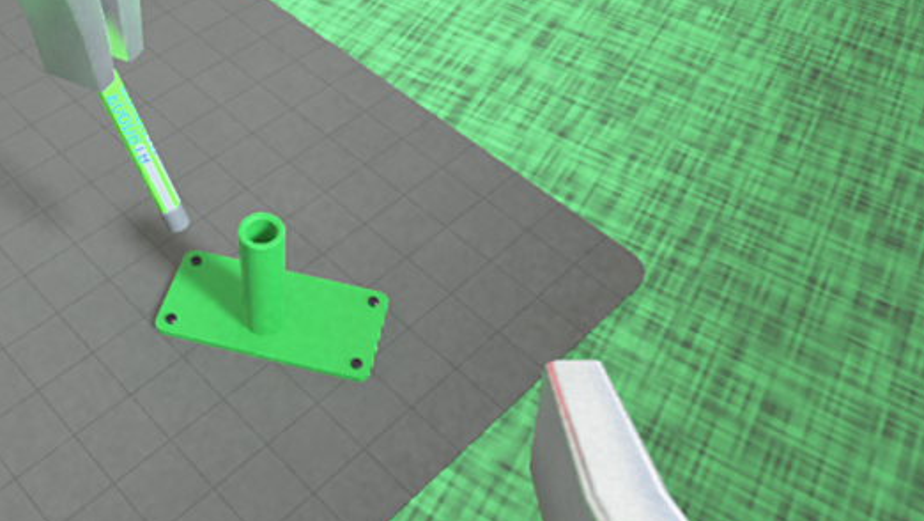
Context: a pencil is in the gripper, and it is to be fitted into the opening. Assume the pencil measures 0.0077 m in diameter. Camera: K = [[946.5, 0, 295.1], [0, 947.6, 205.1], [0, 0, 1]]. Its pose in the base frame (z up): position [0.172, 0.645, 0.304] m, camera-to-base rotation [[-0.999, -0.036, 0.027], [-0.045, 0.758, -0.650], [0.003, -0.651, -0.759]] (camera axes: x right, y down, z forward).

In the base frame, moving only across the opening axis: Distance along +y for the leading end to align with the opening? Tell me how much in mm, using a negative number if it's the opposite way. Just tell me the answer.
-4.0
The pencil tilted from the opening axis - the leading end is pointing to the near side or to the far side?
near side
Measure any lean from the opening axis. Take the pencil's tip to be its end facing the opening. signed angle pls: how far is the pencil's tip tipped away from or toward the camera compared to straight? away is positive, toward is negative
-13°
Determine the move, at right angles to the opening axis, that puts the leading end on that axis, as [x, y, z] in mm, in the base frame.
[-26.6, -4.0, 0.0]
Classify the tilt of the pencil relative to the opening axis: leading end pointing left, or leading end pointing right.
right
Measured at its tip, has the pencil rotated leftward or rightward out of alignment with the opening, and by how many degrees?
Rightward, 16°
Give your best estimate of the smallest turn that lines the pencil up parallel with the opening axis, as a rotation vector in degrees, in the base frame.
[-10, -18, 0]
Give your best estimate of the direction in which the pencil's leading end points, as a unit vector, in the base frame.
[-0.31, 0.17, -0.93]
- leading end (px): [179, 226]
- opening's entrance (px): [261, 229]
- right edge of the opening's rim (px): [277, 228]
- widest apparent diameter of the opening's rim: 32 px
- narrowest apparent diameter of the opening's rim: 25 px
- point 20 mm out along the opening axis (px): [259, 190]
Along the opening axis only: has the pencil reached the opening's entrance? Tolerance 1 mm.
no
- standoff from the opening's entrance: 5.1 mm
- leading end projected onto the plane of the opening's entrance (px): [181, 236]
